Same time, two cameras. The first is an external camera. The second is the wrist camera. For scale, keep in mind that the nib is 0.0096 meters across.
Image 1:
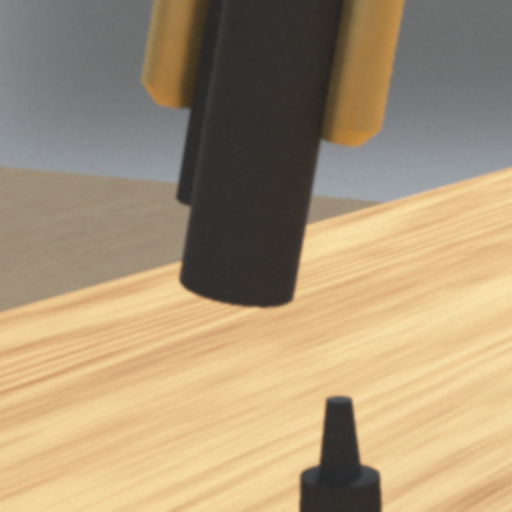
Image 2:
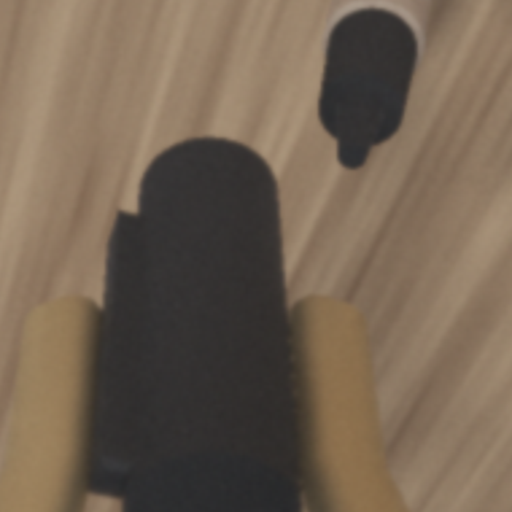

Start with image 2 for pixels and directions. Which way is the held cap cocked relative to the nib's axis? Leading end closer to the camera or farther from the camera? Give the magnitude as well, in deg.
2° farther

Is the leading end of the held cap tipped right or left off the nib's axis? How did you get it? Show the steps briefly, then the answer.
Leading end at [208, 194]
30 mm back along its center line: [211, 426]
If it were straight, that would be at [137, 425]
The difference has a component of 72.5 px right
At about 13.29 px/mm, that's 72.5 / 13.29 = 5.5 mm
Its rear end leans asin(5.5 / 30) = 11° that way, so its leading end points left
Answer: left
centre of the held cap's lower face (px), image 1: [235, 290]
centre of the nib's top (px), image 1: [339, 399]
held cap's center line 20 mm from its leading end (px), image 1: [266, 111]
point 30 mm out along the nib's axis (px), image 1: [335, 119]
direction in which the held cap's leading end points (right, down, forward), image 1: [-0.17, 0.98, 0.13]
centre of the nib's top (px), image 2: [351, 157]
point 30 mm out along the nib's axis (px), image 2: [312, 366]
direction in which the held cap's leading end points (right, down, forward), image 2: [0.00, -0.68, 0.74]
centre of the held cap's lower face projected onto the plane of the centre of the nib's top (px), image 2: [228, 129]
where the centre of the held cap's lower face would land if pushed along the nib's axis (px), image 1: [237, 388]
